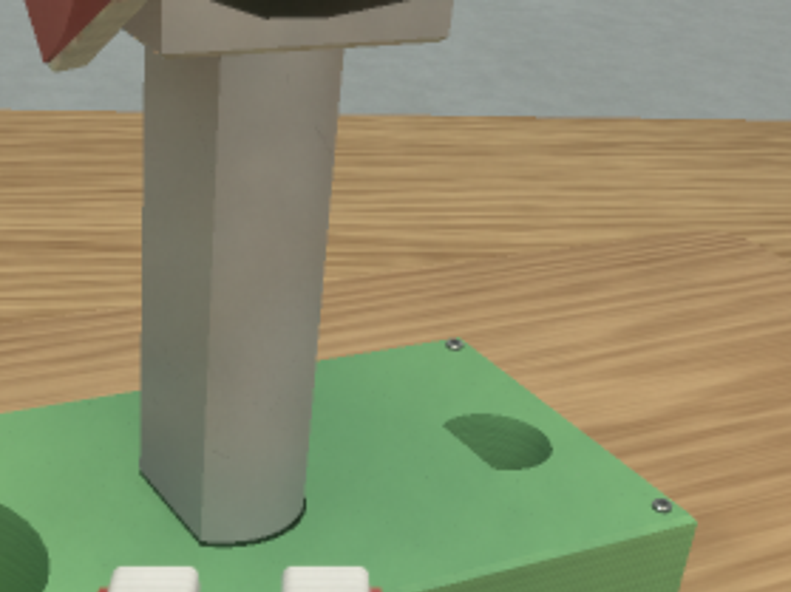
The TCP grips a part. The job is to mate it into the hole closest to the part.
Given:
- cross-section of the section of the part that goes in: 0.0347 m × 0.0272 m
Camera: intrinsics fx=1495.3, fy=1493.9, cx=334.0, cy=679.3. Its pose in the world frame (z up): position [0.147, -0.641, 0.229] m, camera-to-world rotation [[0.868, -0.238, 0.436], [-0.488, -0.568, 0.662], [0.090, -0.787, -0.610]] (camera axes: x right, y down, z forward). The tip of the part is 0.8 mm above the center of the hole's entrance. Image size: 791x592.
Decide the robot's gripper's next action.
It's lined up and straight, so slide it straight in.
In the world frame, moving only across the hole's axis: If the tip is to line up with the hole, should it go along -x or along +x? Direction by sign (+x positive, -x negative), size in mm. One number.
0.1
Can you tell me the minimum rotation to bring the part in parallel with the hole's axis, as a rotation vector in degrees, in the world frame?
[0, 0, 0]
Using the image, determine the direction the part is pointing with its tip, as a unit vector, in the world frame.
[0.00, 0.00, -1.00]
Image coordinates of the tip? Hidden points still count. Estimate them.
[215, 494]
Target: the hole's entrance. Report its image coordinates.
[216, 498]
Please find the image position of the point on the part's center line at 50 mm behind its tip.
[227, 247]
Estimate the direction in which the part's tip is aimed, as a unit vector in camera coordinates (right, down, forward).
[-0.09, 0.79, 0.61]
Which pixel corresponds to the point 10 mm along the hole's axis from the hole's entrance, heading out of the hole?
[218, 453]
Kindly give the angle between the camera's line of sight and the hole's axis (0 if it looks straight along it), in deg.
59 deg
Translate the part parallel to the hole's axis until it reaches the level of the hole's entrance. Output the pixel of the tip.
[215, 497]
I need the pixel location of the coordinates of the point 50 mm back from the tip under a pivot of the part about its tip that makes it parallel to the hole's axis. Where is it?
[227, 247]
